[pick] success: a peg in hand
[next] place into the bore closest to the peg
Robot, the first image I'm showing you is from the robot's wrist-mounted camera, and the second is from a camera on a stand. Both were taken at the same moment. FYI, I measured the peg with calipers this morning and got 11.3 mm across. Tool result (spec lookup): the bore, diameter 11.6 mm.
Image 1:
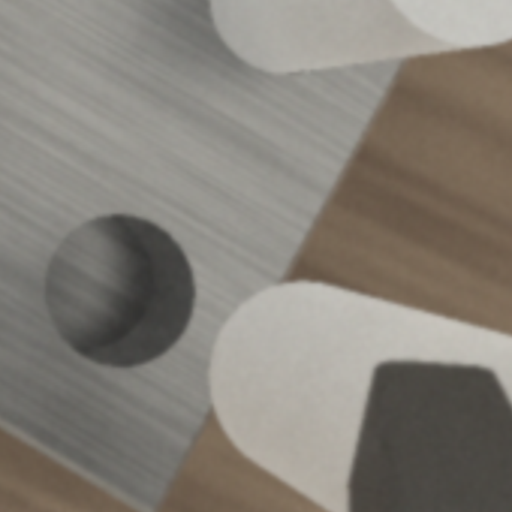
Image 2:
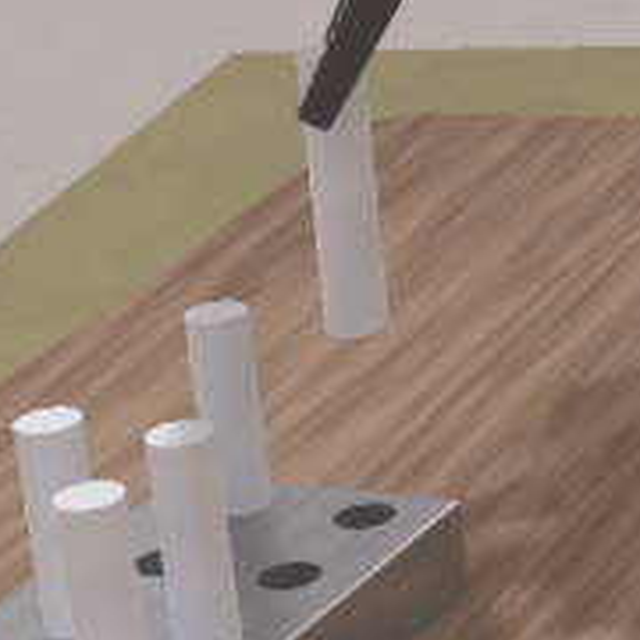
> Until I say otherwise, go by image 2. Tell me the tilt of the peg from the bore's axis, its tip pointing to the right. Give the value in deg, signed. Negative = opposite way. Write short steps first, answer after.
Tip at (357, 326)
30 mm back along its center line: (341, 169)
If it were straight, that would be at (338, 169)
The difference has a component of 2.8 px to the right
At about 5.71 px/mm, that's 2.8 / 5.71 = 0.5 mm
Its tail end leans asin(0.5 / 30) = 1° that way, so its tip points to the left
Answer: -1
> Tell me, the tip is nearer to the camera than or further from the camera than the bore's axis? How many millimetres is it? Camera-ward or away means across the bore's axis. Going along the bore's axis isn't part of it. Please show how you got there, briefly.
Image 2: tip at (357, 326), bore at (364, 516)
Image 1: tip at (306, 379), bore at (120, 290)
Let g be the gap along the axis, d the offset away from image 2's camera, and s the offset to the right in image 2
s ≈ 2.9 mm
In image 2 it looks 34.2 mm out along the axis: 0.92 g + 0.39 d = 34.2
In image 1 it looks 11.6 mm out along the axis: 0.21 g + 0.92 d + 0.33 s = 11.6
Solving: g = 35.7 mm, d = 3.4 mm
Answer: further, 3.4 mm
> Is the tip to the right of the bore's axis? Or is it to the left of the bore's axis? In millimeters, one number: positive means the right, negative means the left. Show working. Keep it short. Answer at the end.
Tip at (357, 326), bore at (364, 516)
Gap along the axis ≈ 35.7 mm
Pushed straight in, it lands at (379, 506)
Its miss has a component of 15.9 px to the right
Scale that way ≈ 5.55 px/mm
Offset = 15.9 / 5.55 = 2.9 mm
Answer: +2.9
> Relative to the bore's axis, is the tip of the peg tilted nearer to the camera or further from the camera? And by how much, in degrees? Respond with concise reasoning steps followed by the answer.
Tip at (357, 326)
30 mm back along its center line: (341, 169)
If it were straight, that would be at (338, 169)
The difference has a component of 0.9 px nearer to the camera
At about 1.66 px/mm, that's 0.9 / 1.66 = 0.5 mm
Its tail end leans asin(0.5 / 30) = 1° that way, so its tip points further from the camera
Answer: further, 1°
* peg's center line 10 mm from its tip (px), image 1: (359, 404)
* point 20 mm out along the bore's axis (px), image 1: (182, 311)
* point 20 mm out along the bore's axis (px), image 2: (352, 415)
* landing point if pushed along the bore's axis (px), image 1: (165, 326)
